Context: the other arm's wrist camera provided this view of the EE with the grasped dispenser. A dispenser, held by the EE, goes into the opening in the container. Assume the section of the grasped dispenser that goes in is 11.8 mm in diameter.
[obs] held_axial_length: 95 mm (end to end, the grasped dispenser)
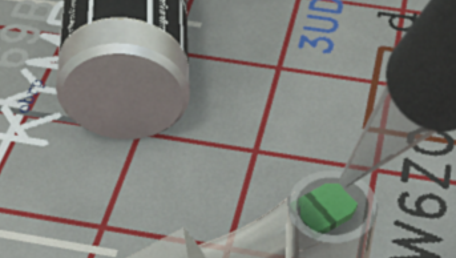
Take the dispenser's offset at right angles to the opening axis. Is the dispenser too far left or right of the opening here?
right
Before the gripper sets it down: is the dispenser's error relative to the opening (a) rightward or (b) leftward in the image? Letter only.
a
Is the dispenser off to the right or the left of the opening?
It's off to the right.
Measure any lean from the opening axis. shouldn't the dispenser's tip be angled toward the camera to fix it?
yes
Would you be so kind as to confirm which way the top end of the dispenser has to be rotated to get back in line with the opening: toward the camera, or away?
Away
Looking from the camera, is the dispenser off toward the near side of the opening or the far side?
Far side
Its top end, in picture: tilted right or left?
right
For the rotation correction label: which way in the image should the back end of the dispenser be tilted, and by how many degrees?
Left, 15°
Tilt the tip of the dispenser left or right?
Right
